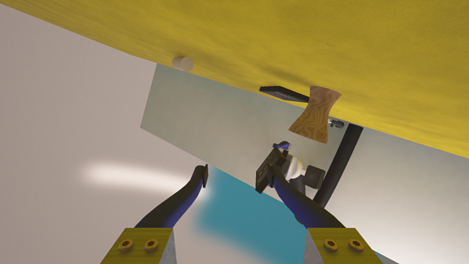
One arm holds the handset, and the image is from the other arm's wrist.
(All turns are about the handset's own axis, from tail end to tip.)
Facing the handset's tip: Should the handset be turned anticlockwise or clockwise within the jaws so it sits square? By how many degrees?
Anticlockwise, 16°

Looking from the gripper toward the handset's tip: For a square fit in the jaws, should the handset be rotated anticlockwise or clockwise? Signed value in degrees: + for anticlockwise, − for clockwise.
-16

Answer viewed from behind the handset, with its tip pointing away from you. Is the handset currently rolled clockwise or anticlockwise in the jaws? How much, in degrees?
Anticlockwise, 16°
